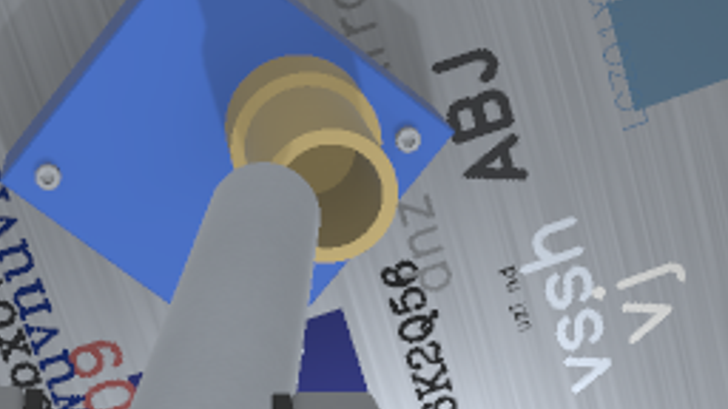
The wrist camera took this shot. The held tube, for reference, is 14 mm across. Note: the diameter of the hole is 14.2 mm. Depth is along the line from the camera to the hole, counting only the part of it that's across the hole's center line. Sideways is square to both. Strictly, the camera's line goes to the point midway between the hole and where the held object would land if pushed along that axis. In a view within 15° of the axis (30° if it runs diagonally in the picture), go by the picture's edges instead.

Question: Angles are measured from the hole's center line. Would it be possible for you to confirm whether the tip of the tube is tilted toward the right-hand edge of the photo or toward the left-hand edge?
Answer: It is tilted toward the right-hand edge.
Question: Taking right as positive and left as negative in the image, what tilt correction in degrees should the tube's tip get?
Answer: -9°
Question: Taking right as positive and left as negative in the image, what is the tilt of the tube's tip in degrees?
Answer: 9°
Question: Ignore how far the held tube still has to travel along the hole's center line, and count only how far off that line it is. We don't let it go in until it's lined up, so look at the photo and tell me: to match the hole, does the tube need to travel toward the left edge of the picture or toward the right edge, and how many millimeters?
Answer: Toward the right edge, 8.7 mm
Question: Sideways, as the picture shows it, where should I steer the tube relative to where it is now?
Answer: Further right
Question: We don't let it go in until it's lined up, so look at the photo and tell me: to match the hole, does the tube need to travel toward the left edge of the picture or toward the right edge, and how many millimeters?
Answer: Toward the right edge, 8.7 mm
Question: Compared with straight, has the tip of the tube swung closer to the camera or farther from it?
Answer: farther
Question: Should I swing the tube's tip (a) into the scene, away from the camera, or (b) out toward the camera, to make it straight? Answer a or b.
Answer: b
